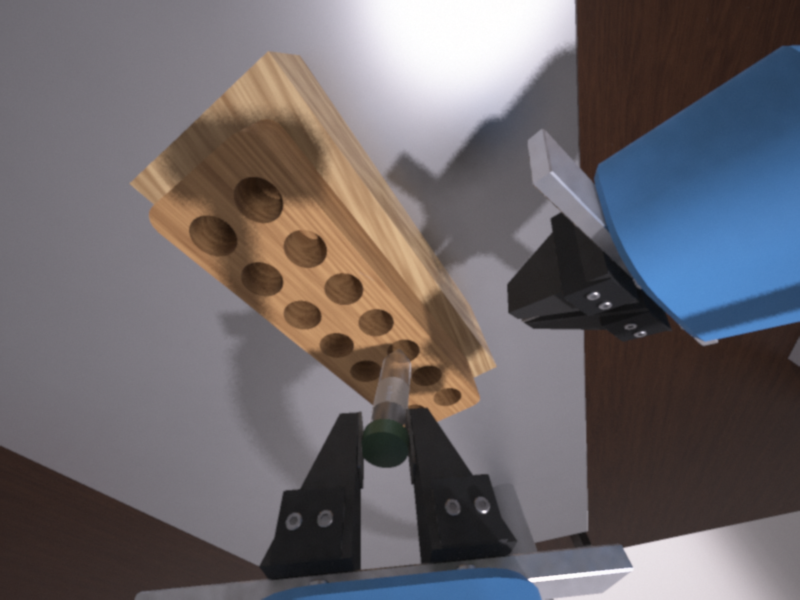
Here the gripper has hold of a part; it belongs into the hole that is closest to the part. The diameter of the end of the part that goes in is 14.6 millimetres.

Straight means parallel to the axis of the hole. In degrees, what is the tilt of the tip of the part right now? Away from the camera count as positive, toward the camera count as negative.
+13.9°
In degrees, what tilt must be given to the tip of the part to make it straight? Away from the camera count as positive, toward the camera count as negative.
-13.9°
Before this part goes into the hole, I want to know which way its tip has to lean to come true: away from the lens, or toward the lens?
Toward the lens
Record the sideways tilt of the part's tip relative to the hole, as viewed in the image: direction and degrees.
Right, 7.9°
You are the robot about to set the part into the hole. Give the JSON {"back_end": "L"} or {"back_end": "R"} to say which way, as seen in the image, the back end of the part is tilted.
{"back_end": "L"}
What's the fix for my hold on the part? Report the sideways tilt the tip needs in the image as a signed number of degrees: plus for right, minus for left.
-7.9°
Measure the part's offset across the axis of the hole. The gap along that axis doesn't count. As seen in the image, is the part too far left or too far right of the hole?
Too far left
